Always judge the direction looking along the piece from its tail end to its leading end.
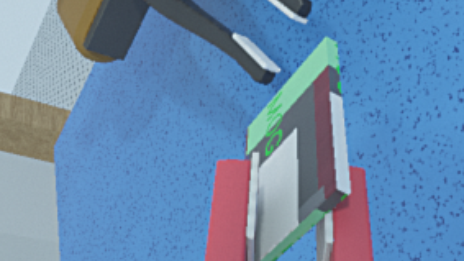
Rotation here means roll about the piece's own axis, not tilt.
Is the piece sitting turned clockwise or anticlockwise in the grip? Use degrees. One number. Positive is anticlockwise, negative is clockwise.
-31
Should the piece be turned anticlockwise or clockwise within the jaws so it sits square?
Anticlockwise
